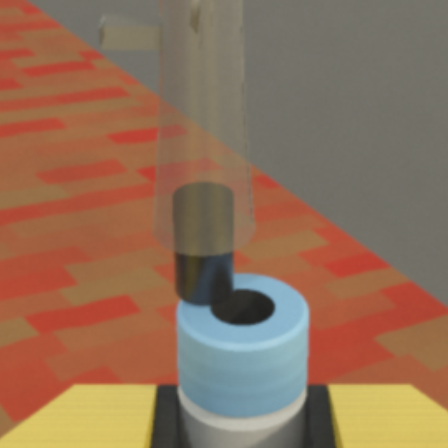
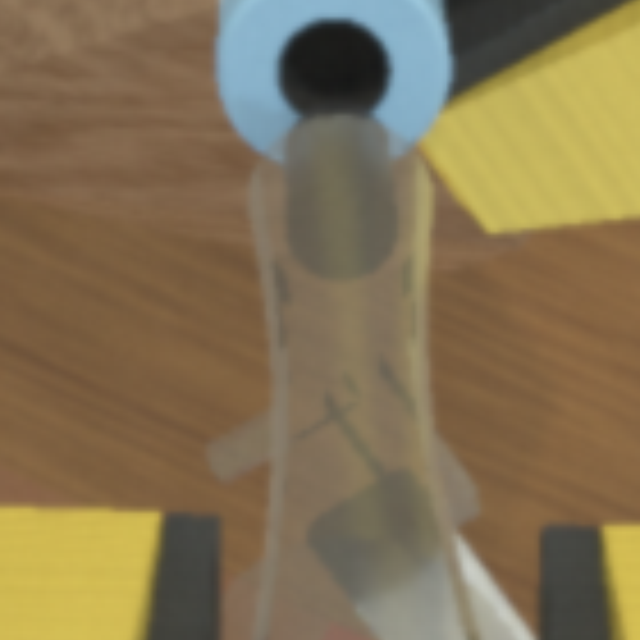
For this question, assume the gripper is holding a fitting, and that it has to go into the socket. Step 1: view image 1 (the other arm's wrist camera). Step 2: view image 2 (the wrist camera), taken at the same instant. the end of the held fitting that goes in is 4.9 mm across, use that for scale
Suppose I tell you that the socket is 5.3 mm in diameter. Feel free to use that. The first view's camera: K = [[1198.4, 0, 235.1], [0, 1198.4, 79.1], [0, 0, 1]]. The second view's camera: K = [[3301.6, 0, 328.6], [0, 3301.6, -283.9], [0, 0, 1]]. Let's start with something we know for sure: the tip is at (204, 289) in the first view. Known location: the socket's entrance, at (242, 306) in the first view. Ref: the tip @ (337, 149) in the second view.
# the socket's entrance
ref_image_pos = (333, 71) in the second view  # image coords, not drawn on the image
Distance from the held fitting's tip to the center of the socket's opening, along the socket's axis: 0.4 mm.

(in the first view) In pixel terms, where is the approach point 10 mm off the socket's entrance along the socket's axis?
(242, 197)
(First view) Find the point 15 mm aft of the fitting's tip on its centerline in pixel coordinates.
(202, 124)
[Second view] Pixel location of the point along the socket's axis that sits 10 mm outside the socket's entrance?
(338, 159)
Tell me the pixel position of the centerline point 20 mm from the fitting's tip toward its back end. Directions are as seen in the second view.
(348, 347)
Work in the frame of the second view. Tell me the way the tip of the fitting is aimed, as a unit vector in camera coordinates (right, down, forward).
[-0.02, -0.27, 0.96]
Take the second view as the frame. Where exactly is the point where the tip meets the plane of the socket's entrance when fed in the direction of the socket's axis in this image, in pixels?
(337, 146)
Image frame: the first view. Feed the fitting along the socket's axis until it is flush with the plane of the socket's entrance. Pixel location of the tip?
(204, 293)
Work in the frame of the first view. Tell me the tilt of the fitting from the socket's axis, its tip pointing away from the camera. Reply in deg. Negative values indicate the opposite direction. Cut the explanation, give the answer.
0
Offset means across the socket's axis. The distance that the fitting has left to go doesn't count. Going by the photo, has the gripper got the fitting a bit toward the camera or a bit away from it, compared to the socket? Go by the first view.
A bit away from the camera, 1.9 mm.
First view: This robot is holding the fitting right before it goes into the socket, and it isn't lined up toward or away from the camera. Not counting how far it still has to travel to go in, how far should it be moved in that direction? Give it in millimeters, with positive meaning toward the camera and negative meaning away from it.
+1.9 mm
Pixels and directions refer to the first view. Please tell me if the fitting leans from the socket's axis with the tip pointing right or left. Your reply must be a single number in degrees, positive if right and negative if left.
0
